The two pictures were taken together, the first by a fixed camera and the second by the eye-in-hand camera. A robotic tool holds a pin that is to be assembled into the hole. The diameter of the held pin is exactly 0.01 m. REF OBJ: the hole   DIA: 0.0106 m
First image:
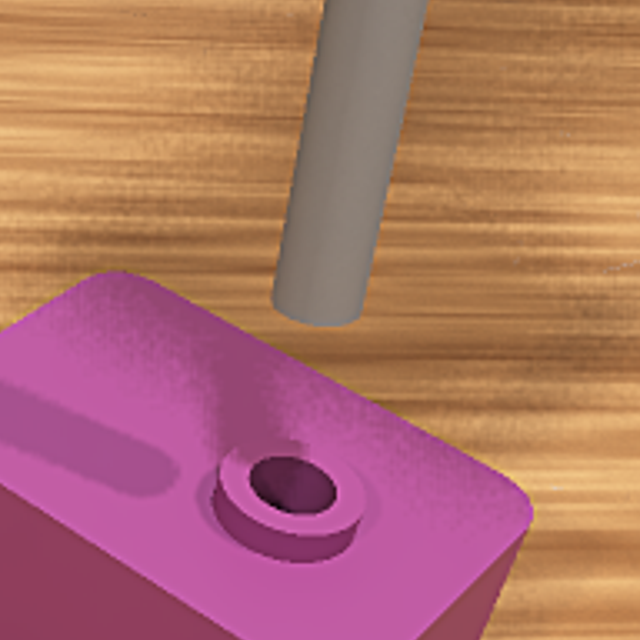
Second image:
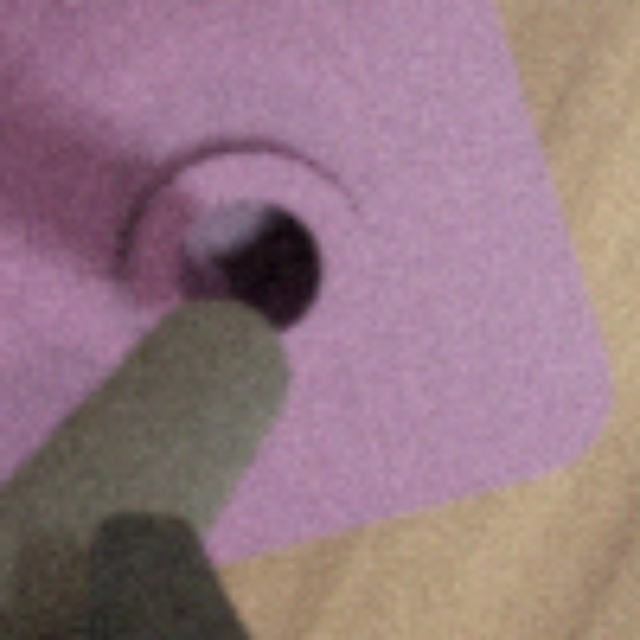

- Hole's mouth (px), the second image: (250, 269)
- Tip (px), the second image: (213, 374)
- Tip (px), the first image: (316, 304)
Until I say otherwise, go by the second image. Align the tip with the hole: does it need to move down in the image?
No
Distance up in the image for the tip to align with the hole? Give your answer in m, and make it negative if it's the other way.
0.0027
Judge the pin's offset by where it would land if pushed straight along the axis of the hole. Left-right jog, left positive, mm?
-2.2 mm
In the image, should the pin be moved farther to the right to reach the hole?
Yes
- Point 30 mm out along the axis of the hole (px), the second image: (249, 347)
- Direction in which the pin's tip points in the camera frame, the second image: [0.34, -0.12, 0.93]
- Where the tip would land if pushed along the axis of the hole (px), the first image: (263, 479)
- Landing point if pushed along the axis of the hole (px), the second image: (218, 304)
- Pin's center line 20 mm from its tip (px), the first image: (349, 136)
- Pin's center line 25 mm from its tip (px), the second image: (152, 453)
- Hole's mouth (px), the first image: (292, 485)
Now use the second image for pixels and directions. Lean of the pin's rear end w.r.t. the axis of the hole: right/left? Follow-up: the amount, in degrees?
7.1° left
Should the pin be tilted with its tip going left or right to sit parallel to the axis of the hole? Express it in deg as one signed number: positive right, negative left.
-7.1
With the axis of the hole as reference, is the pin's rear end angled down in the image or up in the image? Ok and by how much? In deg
0.6° up
